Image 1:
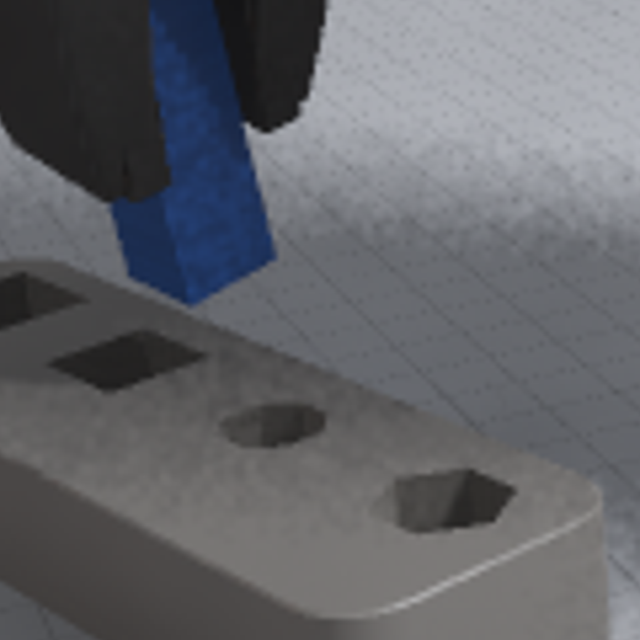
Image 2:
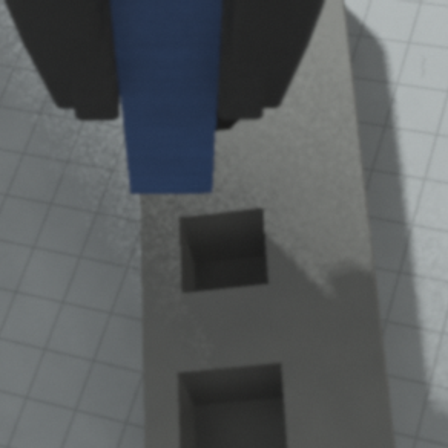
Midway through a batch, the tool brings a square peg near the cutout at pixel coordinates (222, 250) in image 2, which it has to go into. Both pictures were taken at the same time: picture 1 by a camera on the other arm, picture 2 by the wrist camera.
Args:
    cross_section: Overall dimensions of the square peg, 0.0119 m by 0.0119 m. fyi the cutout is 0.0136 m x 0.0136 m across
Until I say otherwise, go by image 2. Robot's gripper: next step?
Tilt the square peg's rear end 11° to the left, pivoting on its bottom. Shift the square peg 4 mm to the right and 10 mm nearer to the camera. Then guide it straight in.

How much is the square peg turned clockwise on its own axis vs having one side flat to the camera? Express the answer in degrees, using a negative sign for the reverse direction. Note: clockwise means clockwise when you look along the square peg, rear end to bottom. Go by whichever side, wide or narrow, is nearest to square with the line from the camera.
0
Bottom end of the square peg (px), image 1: [203, 268]
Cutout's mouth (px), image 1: [127, 360]
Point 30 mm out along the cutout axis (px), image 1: [93, 105]
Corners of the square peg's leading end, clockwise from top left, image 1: [129, 277], [214, 231], [277, 258], [191, 307]
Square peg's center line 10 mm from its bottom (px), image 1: [181, 189]
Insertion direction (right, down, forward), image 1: [0.06, 0.93, 0.35]
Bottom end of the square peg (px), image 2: [170, 160]
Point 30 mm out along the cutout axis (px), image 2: [188, 121]
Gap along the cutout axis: 11 mm
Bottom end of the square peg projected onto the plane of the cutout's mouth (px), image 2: [184, 205]
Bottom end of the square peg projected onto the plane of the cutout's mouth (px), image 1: [214, 364]
